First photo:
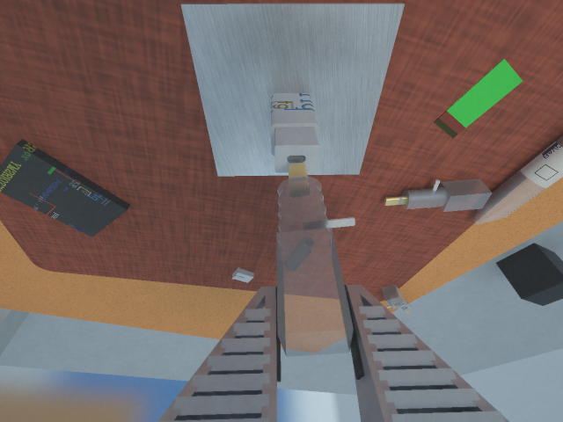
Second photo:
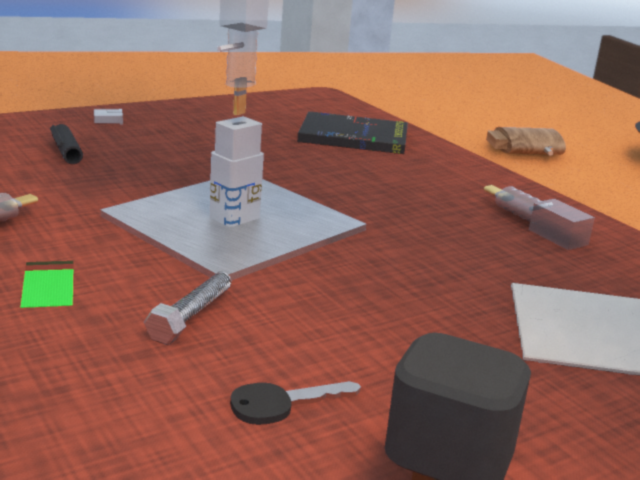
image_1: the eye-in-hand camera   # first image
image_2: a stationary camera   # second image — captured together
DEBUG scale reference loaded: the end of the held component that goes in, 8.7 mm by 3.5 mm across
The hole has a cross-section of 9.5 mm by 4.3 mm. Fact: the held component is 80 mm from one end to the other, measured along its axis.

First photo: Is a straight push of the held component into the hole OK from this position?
No. Turn the held component 8° clockwise, as seen from its tail end. Then push it straight in.
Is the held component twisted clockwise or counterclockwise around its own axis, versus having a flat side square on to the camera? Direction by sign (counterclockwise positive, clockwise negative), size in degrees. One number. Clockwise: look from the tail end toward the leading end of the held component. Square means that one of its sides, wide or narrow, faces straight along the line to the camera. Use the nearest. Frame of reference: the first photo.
0
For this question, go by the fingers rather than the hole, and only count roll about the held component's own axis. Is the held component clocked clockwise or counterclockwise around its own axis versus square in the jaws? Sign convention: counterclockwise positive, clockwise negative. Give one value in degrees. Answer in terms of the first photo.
8
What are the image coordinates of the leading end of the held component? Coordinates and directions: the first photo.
(297, 166)
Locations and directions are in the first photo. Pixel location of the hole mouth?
(296, 159)
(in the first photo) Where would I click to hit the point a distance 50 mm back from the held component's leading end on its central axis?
(306, 250)
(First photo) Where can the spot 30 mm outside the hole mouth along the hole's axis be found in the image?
(301, 200)
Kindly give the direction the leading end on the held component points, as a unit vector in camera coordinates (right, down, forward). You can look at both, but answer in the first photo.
[-0.02, -0.71, 0.70]
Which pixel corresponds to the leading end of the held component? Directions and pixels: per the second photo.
(239, 113)
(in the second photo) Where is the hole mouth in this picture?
(238, 122)
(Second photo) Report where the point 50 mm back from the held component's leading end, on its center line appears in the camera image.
(243, 23)
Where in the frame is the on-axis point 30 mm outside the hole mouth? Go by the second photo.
(241, 70)
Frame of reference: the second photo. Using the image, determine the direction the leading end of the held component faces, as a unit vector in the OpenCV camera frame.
[-0.08, 0.91, 0.41]
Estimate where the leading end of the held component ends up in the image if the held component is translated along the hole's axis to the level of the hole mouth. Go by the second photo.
(238, 122)
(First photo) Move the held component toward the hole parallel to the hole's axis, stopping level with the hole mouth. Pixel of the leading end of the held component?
(296, 159)
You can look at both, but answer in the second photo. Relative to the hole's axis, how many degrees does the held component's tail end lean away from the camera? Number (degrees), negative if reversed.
0
